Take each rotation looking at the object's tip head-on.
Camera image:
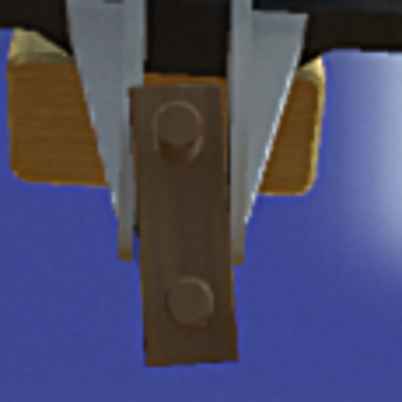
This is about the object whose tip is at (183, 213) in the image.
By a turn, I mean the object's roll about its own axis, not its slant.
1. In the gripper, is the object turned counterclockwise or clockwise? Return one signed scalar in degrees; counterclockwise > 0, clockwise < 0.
5
